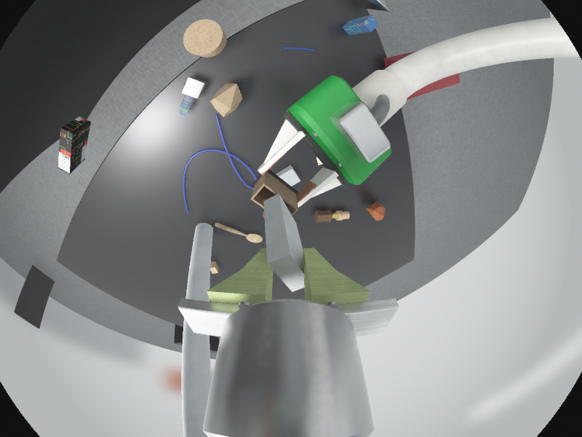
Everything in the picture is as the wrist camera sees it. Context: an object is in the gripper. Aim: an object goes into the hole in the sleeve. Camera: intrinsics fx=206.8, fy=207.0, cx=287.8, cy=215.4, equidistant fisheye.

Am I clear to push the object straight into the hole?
Not yet. Swing the object's tail end 5° to the left and 4° toward the viewer, pivoting on its tip. Twist it 24° anticlockwise, as seen from its tail end. Move the object 4.9 mm to the left and 4.1 mm toward the viewer. Then push it straight in.

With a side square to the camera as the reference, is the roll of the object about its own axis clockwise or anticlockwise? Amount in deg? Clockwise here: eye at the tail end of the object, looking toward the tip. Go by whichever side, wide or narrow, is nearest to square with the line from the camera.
Anticlockwise, 18°

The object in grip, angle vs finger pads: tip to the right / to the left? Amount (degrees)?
Left, 7°

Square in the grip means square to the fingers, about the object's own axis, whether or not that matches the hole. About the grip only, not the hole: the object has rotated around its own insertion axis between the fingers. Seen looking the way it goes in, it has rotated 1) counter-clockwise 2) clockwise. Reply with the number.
1

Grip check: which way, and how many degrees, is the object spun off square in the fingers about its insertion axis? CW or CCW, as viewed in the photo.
CCW 25°

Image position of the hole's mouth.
[274, 204]

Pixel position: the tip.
[280, 212]

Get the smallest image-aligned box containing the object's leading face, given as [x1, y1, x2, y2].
[263, 193, 296, 229]

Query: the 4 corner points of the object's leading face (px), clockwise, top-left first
[263, 200], [279, 193], [296, 223], [281, 229]

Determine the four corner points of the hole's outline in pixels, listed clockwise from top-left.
[264, 185], [296, 209], [284, 221], [253, 199]

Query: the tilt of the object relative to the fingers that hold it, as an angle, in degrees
9°

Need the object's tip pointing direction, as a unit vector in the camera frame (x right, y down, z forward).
[-0.12, -0.57, 0.81]

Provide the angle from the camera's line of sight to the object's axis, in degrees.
34°

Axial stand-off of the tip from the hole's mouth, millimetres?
6.1 mm

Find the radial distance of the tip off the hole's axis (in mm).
6.3 mm
